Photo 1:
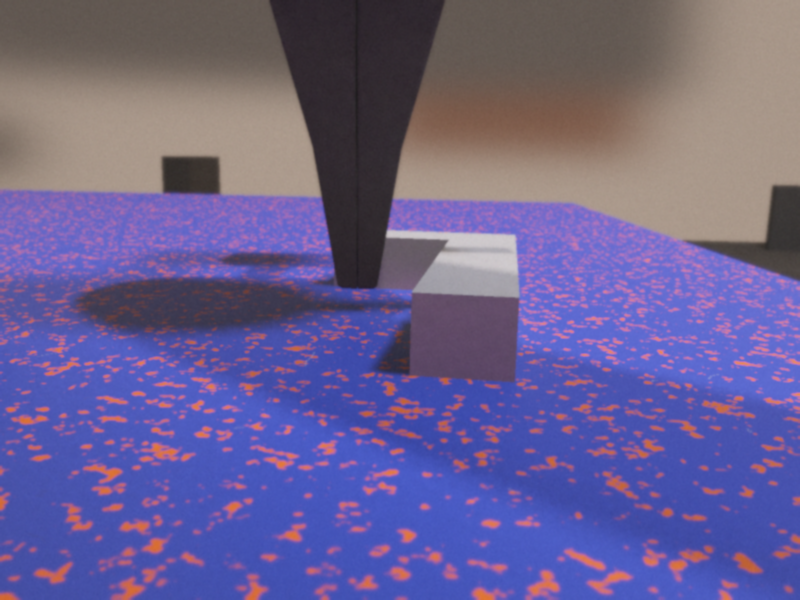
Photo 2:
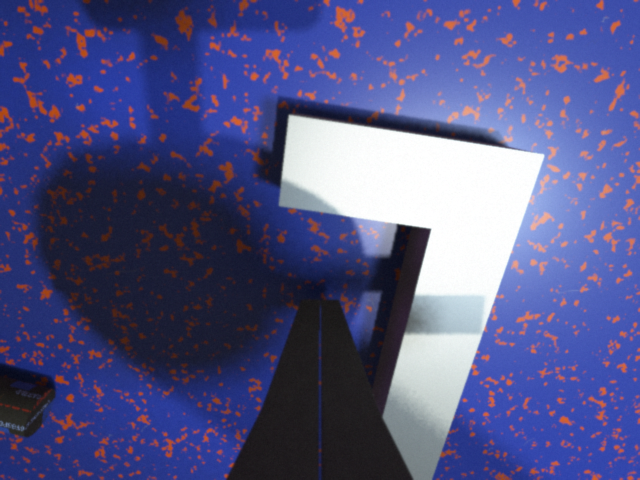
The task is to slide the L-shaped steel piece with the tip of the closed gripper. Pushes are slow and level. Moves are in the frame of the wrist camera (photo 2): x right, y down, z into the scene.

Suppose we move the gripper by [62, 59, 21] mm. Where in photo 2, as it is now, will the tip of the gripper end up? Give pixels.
[486, 456]

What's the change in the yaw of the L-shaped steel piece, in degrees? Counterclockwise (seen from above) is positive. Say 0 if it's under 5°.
31
